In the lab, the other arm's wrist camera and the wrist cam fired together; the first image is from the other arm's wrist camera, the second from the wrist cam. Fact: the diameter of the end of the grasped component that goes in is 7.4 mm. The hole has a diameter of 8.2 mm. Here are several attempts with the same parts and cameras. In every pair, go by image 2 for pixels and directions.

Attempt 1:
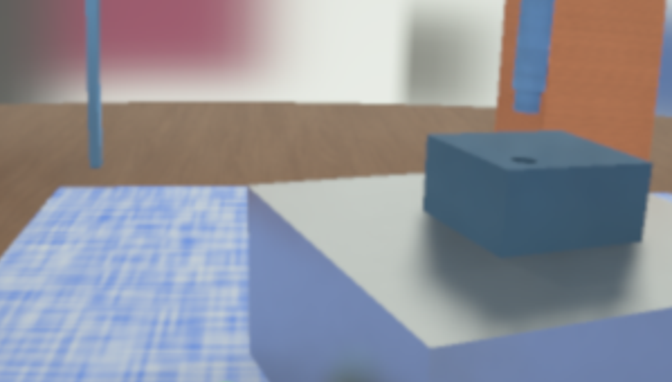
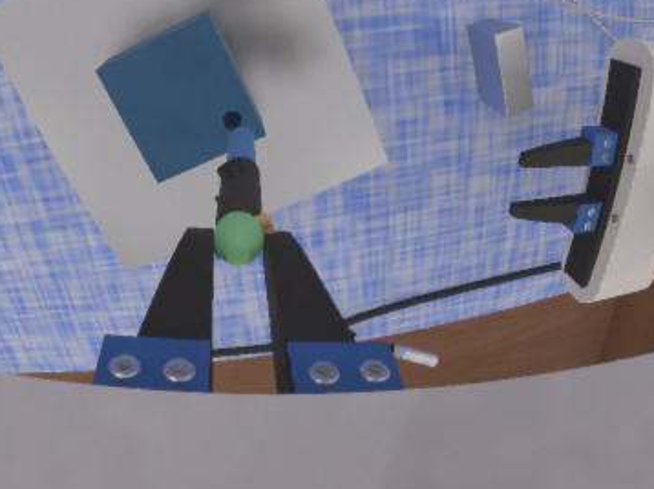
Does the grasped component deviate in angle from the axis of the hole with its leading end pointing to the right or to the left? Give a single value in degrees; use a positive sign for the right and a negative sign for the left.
3
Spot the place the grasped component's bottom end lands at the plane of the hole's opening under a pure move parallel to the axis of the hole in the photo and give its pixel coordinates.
(240, 123)

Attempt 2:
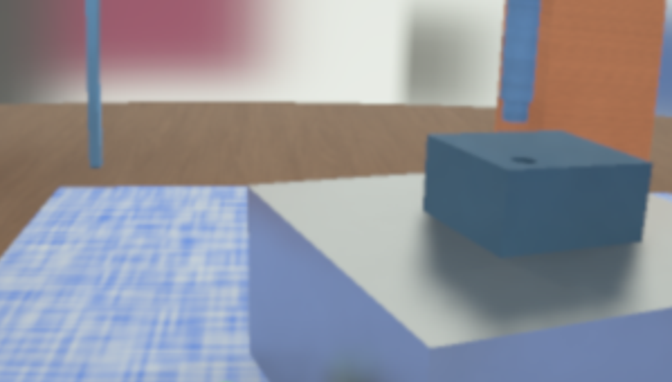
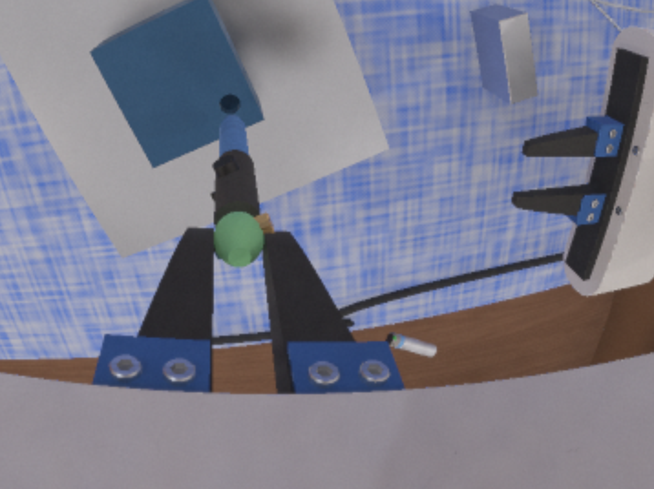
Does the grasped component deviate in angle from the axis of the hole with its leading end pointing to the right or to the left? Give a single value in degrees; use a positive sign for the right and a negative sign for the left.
0
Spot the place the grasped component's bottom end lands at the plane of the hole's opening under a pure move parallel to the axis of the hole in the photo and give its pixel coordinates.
(231, 113)
